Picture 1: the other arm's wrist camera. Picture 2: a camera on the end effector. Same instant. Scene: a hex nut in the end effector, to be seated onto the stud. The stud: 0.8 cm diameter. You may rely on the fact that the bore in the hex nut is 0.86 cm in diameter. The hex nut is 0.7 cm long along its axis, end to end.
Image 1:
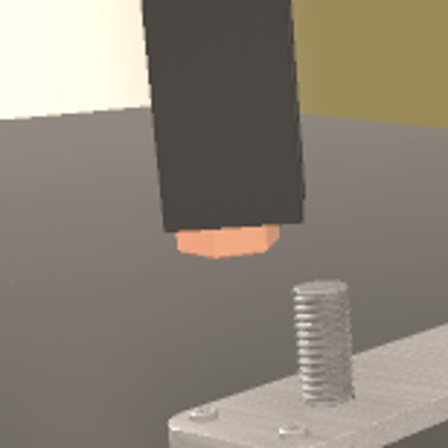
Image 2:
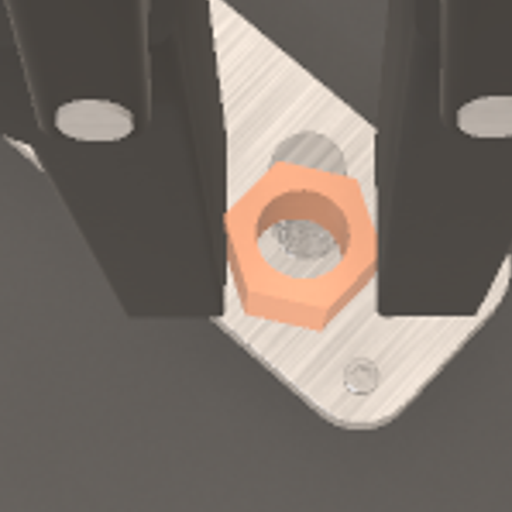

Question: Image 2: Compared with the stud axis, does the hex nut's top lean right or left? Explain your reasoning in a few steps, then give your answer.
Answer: Bottom at (297, 261)
10 mm back along its center line: (305, 220)
If it were straight, that would be at (296, 222)
The difference has a component of 9.8 px right
At about 11.28 px/mm, that's 9.8 / 11.28 = 0.9 mm
Its top leans asin(0.9 / 10) = 5° that way, so its bottom points left
Final answer: right

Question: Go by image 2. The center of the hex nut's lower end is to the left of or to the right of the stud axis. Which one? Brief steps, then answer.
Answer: Bottom at (297, 261), stud at (307, 167)
Gap along the axis ≈ 6.4 mm
Pushed straight on, it lands at (297, 283)
Its miss has a component of 11.8 px left
Scale that way ≈ 9.98 px/mm
Offset = 11.8 / 9.98 = 1.2 mm
Final answer: left

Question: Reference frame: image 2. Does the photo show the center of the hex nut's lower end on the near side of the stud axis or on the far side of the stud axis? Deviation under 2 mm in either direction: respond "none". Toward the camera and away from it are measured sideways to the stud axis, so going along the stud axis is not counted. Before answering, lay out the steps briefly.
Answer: Image 2: bottom at (297, 261), stud at (307, 167)
Image 1: bottom at (229, 245), stud at (319, 285)
Let g be the gap along the axis, d the offset away from image 2's camera, and s the offset to the right in image 2
s ≈ -1.2 mm
In image 2 it looks -8.7 mm out along the axis: 0.4 g + 0.92 d + 0.01 s = -8.7
In image 1 it looks 6.5 mm out along the axis: 0.98 g - 0.18 s = 6.5
Solving: g = 6.4 mm, d = -12.2 mm
Final answer: near side

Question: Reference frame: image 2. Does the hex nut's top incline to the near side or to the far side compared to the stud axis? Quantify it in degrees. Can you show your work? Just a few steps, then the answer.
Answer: If it were straight, the hex nut would be seen about 20° from end-on
It's seen about 21° from end-on
Its top leans 21 - 20 = 1° to the far side, so its bottom points to the near side
Final answer: 1° to the far side
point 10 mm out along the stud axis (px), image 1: (314, 215)
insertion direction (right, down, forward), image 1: [0.07, 0.97, 0.22]
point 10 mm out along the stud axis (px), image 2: (307, 123)
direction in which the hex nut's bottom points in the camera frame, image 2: [-0.05, 0.18, 0.98]
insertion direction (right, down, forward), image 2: [0.03, 0.16, 0.99]
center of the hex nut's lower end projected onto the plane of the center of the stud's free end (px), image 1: (233, 290)
